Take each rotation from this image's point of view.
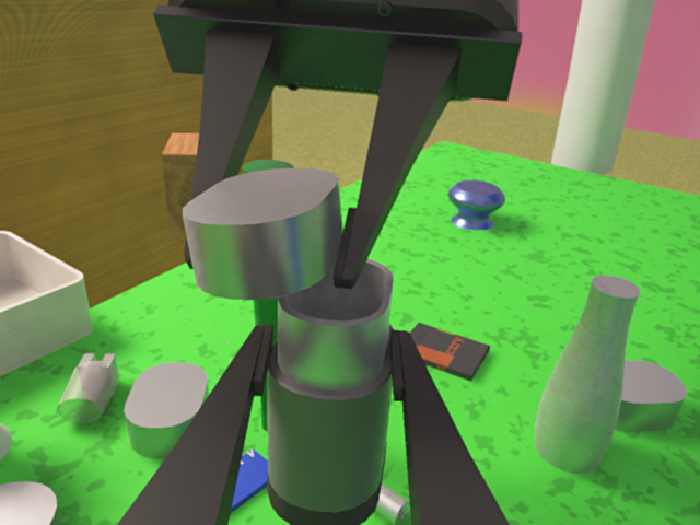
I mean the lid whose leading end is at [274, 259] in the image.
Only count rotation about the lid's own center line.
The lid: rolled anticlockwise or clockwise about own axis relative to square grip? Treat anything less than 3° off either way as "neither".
Clockwise

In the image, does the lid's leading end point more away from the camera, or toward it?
Away
